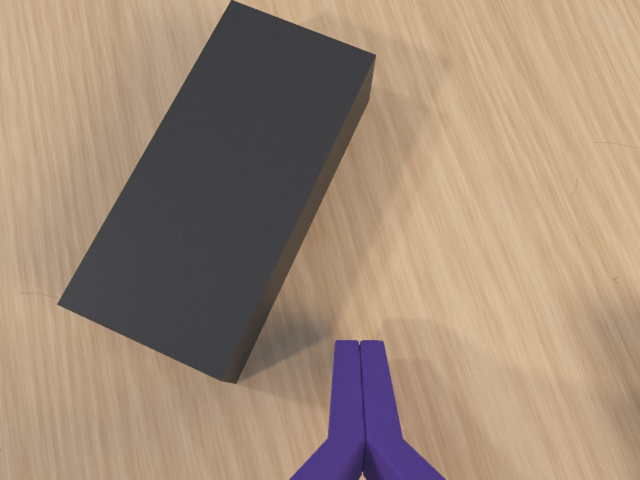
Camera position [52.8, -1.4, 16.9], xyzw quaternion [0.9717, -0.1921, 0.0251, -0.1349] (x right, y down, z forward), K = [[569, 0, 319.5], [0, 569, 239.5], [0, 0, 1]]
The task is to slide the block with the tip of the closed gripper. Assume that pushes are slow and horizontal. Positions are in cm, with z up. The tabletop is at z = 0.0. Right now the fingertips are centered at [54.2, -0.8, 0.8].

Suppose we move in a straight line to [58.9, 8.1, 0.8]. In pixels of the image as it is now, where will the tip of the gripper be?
[383, 45]

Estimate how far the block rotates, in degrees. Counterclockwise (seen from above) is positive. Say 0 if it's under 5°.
0

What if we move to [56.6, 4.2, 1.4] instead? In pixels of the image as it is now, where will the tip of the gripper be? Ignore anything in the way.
[366, 167]

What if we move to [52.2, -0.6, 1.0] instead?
[289, 383]

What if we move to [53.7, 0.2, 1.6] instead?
[328, 330]

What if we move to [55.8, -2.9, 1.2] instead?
[449, 412]
